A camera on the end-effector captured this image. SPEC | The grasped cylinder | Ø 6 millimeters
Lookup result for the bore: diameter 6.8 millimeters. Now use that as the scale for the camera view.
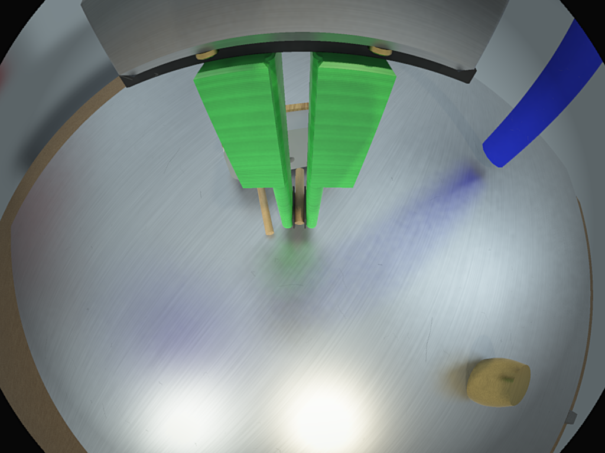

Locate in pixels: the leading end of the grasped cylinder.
[299, 170]

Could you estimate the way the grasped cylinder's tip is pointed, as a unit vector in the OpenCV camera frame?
[0.00, -0.94, 0.33]

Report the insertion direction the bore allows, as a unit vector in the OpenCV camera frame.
[-0.29, -0.88, 0.37]

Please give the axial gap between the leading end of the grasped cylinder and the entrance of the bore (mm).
15 mm

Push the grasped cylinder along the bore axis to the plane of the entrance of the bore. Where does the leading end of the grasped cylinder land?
[294, 155]

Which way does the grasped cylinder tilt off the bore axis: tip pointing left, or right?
right

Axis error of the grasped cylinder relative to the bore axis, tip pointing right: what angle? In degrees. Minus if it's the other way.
17.0

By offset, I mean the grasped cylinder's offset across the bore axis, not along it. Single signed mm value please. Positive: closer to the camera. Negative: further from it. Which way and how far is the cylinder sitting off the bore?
4
